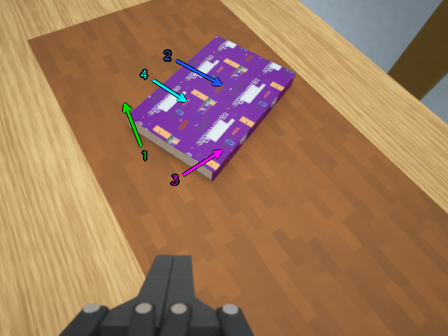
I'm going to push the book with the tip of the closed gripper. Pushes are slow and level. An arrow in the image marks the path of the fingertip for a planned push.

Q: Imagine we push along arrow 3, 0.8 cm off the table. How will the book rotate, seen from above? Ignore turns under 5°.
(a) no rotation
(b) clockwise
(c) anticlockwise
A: c
